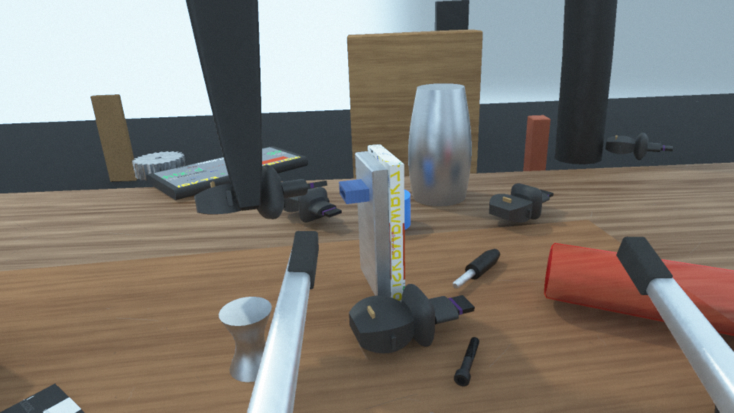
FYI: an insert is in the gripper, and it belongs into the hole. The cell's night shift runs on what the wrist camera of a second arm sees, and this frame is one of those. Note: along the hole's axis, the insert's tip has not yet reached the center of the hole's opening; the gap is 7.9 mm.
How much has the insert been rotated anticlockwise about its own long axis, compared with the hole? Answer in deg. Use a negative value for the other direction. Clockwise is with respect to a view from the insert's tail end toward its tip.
20.1
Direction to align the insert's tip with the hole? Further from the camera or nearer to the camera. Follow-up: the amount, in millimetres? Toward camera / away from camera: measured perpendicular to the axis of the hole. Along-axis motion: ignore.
Hard to tell from this view: probably between 5.0 mm nearer and 6.0 mm further. A closer look or another angle would help.
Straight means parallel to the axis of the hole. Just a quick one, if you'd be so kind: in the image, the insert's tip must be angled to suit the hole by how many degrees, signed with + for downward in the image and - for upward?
+2.5°
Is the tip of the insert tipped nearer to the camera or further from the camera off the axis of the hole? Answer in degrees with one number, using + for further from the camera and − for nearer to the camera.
7.9
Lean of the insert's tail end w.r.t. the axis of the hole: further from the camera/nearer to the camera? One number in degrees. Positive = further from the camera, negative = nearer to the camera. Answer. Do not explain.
-7.9
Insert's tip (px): (323, 183)
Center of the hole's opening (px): (342, 192)
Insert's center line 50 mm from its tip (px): (208, 202)
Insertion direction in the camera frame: [0.97, -0.13, 0.22]
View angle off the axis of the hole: 79.7°
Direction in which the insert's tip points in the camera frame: [0.92, -0.17, 0.35]
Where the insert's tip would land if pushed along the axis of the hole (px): (341, 181)
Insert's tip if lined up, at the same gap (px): (325, 194)
